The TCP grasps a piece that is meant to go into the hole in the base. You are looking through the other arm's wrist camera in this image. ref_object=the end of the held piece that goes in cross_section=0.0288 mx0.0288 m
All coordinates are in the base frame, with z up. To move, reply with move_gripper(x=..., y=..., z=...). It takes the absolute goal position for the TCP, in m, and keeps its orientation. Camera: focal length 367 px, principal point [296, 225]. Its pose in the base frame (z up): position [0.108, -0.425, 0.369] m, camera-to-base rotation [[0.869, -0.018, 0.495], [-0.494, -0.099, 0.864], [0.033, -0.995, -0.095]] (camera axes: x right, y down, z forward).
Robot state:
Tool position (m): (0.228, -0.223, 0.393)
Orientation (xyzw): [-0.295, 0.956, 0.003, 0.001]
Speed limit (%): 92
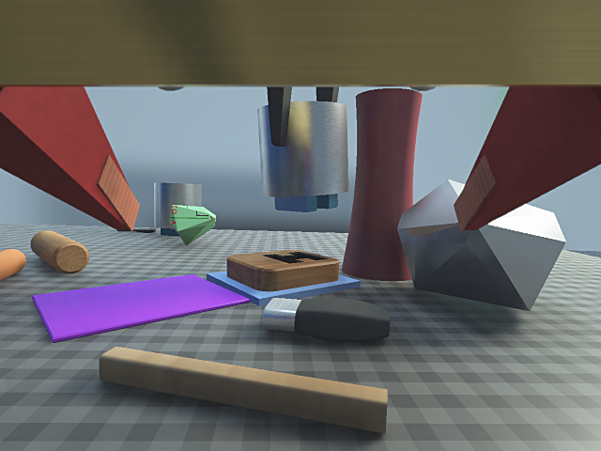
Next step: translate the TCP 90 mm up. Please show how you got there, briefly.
Now at (0.228, -0.223, 0.393)
Move by (0.000, 0.000, 0.090)
x: 0.228 + 0.000 = 0.228
y: -0.223 + 0.000 = -0.223
z: 0.393 + 0.090 = 0.483
Answer: move_gripper(x=0.228, y=-0.223, z=0.483)
